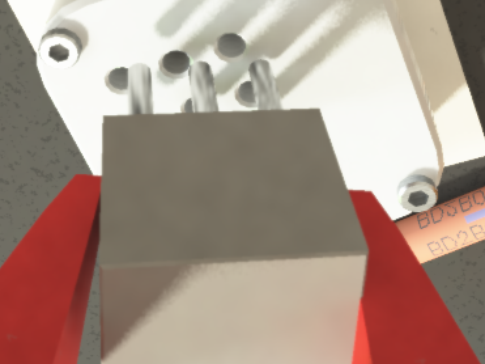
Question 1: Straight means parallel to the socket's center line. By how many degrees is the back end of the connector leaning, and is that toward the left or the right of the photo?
8°, toward the right.
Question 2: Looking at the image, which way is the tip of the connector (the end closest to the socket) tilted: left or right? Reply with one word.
left
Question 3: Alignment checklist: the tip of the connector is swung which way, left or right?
left
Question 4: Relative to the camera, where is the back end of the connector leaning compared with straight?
Toward the camera
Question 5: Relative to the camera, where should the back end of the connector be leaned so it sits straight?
Away from the camera
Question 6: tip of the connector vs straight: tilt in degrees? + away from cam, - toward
+3°
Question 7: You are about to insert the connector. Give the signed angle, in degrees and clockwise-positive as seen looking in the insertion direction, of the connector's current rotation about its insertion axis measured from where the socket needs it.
+23°
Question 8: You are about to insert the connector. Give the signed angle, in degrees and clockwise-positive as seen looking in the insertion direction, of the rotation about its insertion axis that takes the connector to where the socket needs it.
-23°
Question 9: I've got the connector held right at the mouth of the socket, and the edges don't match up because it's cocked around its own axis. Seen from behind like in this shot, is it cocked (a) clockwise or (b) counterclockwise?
a
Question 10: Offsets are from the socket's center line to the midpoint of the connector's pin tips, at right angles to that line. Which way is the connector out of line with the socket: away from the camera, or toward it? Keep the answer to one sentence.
It is out of line toward the camera.
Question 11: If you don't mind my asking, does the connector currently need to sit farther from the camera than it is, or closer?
farther
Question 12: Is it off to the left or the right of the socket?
right
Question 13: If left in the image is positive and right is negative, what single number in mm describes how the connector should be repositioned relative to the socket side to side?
+1.8 mm
